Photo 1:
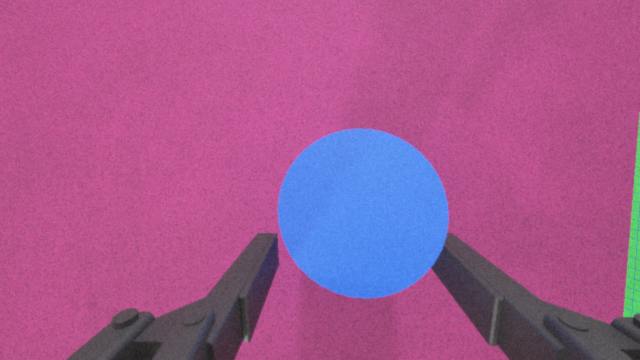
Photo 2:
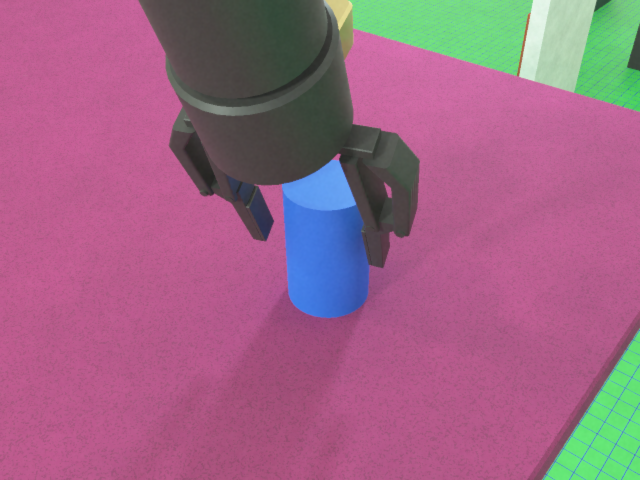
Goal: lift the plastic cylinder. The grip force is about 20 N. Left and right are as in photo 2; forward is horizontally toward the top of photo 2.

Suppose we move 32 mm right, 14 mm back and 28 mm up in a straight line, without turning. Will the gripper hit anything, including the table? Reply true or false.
true
